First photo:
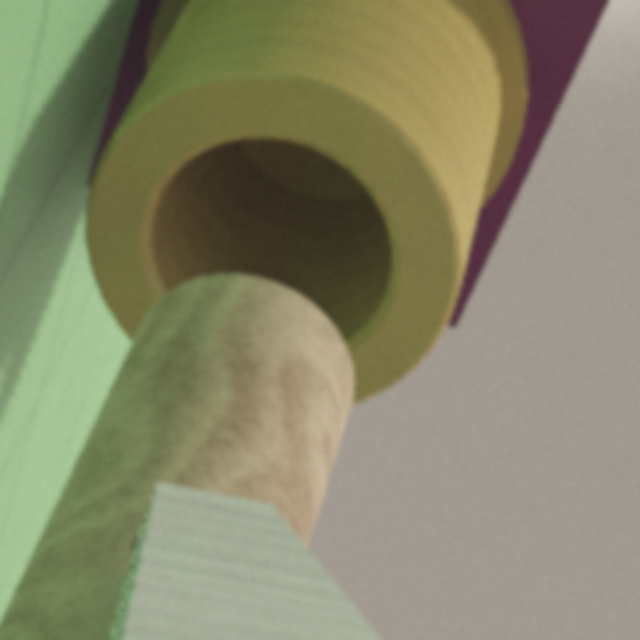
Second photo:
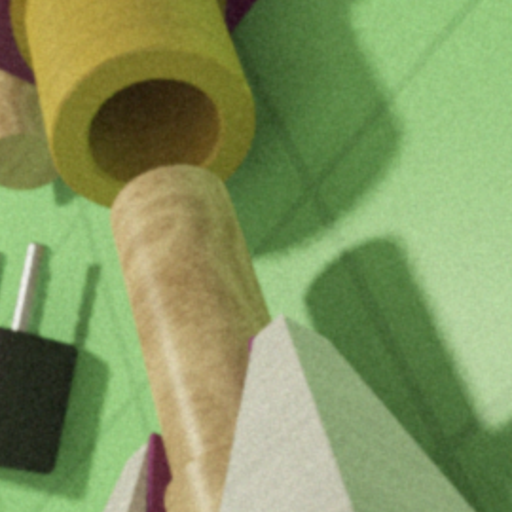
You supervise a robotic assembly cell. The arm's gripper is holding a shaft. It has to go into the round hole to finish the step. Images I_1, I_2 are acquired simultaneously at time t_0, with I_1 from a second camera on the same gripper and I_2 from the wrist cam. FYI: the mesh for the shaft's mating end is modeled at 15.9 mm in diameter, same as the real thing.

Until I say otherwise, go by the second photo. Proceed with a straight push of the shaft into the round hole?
Yes. It's lined up and straight, so slide it straight in.
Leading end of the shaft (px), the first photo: (242, 374)
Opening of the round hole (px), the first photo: (268, 256)
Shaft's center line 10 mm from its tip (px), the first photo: (210, 456)
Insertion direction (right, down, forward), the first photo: [0.22, -0.66, 0.72]
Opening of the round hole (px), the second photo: (155, 138)
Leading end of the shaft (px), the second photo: (170, 212)
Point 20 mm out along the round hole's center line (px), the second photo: (185, 241)
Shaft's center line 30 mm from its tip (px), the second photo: (225, 397)
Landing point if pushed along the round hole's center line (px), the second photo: (148, 134)
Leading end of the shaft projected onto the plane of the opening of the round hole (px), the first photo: (283, 264)
